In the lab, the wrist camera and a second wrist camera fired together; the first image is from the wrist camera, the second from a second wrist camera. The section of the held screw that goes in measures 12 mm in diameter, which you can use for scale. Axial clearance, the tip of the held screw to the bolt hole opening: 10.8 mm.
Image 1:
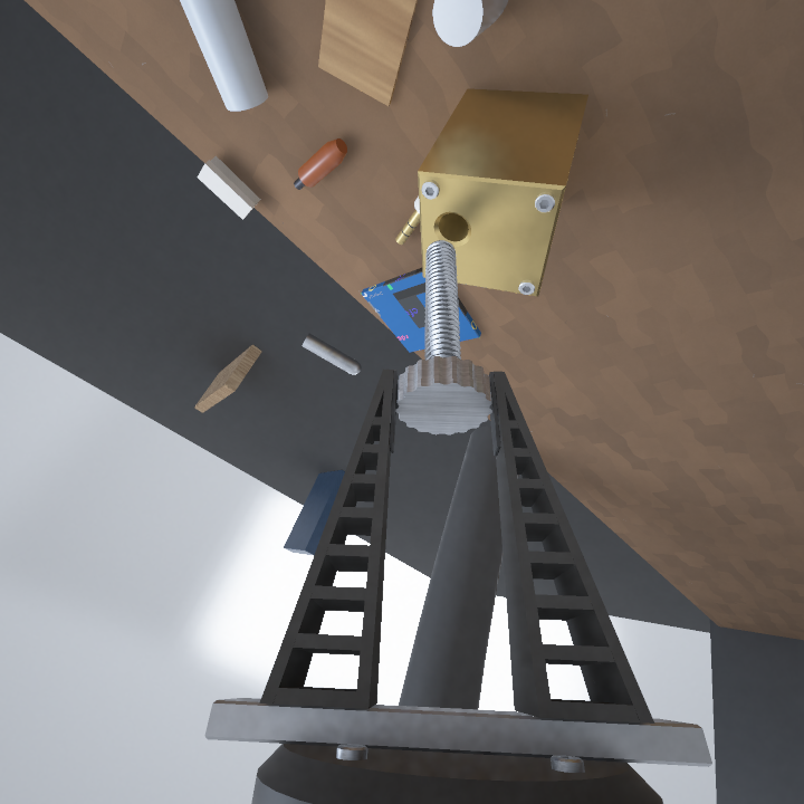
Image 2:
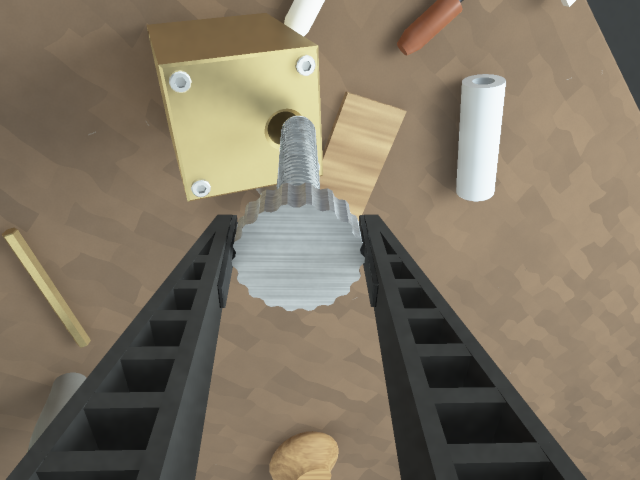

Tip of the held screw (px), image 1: (440, 252)
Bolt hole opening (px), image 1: (452, 229)
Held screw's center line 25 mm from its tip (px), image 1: (441, 295)
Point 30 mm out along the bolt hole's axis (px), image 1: (430, 278)
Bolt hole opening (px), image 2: (285, 129)
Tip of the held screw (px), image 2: (298, 131)
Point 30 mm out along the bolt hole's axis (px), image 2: (311, 162)
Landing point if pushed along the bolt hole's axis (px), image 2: (289, 121)
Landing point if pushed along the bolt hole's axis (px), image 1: (448, 236)
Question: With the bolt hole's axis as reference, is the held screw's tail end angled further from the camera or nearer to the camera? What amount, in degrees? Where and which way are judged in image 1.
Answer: 6° nearer
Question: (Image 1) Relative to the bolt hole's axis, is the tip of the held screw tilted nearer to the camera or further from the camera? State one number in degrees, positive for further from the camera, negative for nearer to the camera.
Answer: +6
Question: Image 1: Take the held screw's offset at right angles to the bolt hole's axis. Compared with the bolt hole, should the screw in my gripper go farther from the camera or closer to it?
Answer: It should go closer to the camera.
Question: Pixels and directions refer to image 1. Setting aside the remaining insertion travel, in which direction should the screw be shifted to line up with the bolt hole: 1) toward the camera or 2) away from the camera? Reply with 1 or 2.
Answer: 1
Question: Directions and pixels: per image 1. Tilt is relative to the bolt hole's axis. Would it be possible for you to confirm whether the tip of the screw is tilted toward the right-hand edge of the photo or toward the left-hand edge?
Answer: It is tilted toward the left-hand edge.
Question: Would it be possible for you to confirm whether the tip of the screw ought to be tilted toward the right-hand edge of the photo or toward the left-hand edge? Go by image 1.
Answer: It ought to be tilted toward the right-hand edge.
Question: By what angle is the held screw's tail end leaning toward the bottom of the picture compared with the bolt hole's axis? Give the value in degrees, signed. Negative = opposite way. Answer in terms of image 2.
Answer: +1
